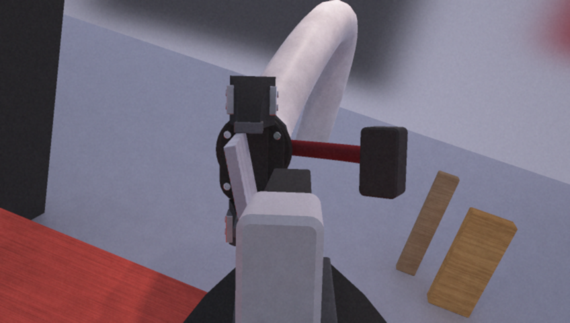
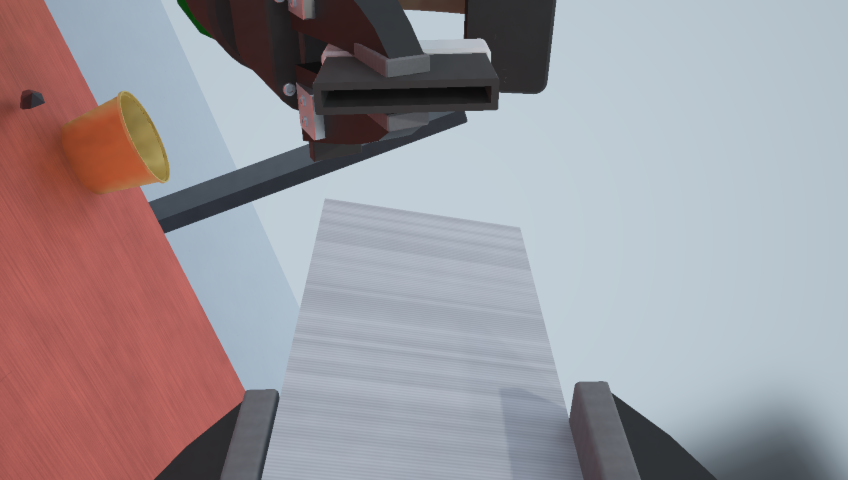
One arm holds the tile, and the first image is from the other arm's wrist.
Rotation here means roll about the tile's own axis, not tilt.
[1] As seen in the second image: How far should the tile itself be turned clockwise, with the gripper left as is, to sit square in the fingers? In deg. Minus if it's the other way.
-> -12
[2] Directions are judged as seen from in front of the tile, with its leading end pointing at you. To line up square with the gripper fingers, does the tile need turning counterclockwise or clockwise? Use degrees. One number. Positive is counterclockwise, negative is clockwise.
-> -12
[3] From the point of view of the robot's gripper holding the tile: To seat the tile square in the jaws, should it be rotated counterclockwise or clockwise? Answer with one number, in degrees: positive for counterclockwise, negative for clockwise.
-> 12
